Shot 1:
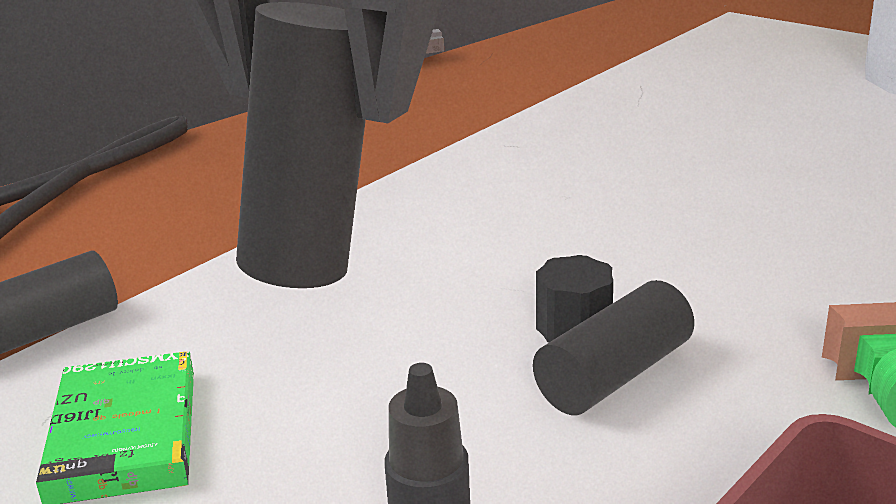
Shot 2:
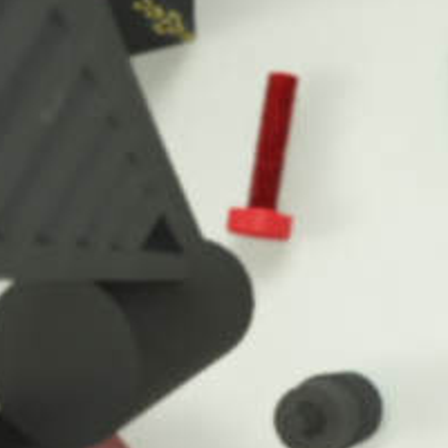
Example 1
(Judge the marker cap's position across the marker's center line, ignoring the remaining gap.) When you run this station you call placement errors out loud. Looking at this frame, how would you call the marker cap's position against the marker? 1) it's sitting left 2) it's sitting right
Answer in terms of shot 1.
1
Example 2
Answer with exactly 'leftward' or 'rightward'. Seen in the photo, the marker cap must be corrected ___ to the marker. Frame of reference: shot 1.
rightward
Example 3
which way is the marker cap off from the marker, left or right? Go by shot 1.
left
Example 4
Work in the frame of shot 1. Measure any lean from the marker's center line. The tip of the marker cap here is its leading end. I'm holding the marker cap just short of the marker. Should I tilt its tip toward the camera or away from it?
Away from the camera.
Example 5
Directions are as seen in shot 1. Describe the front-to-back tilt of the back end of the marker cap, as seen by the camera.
Leaning away from the camera
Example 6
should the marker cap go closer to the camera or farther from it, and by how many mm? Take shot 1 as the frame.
farther from the camera, 5.3 mm
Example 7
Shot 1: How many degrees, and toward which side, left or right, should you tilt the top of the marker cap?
11 degrees, left
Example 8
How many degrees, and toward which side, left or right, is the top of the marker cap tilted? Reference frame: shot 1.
11 degrees, right
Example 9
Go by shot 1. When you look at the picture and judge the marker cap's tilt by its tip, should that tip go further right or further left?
The tip should go further right.
